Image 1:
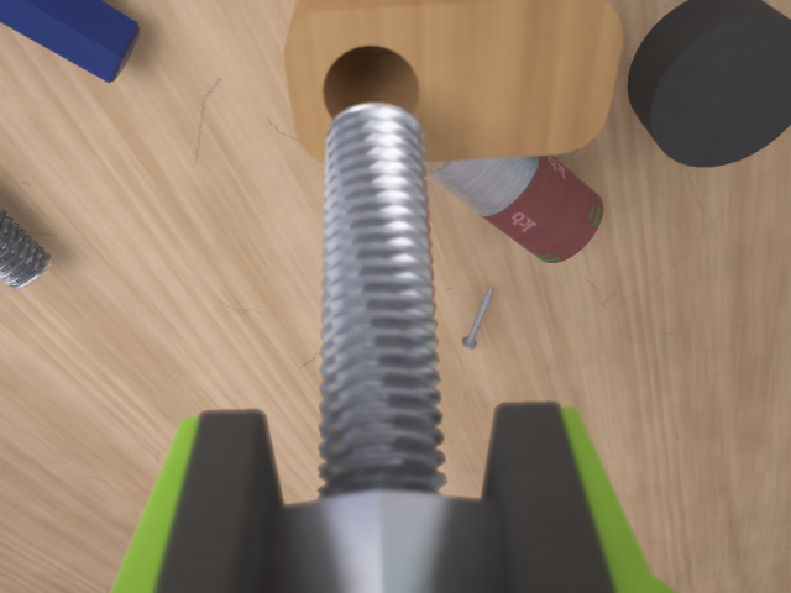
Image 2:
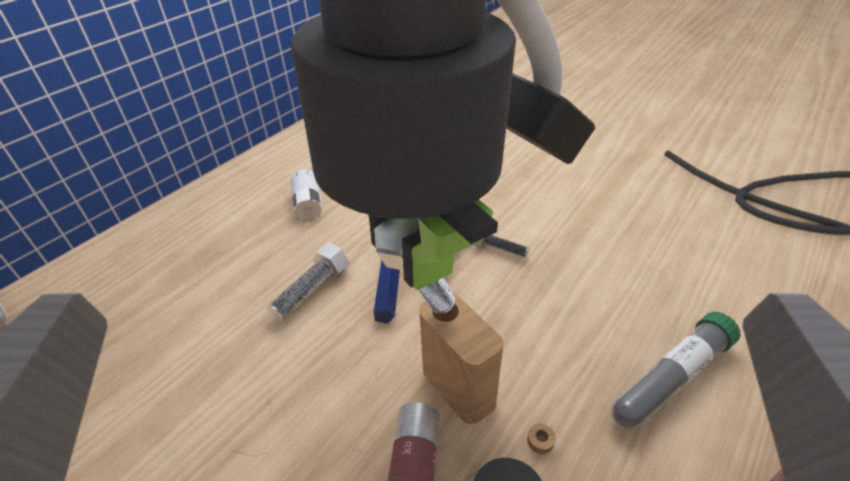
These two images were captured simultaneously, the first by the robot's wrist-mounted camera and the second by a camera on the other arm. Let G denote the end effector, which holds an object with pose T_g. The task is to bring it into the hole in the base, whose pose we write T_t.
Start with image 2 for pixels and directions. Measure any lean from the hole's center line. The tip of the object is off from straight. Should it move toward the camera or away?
toward
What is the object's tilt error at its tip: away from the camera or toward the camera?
The tip is off by 12° away from the camera.
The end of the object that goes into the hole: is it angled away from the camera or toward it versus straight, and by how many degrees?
Away from the camera, 12°
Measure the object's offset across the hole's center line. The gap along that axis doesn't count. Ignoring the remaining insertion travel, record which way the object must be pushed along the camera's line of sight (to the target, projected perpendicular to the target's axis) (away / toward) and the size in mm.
Away, 1.7 mm
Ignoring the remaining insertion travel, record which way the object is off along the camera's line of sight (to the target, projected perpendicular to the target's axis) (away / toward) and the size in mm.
Toward, 1.7 mm
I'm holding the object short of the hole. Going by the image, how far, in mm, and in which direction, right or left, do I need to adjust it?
1.8 mm, right
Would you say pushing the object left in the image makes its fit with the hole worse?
Yes
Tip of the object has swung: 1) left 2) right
2
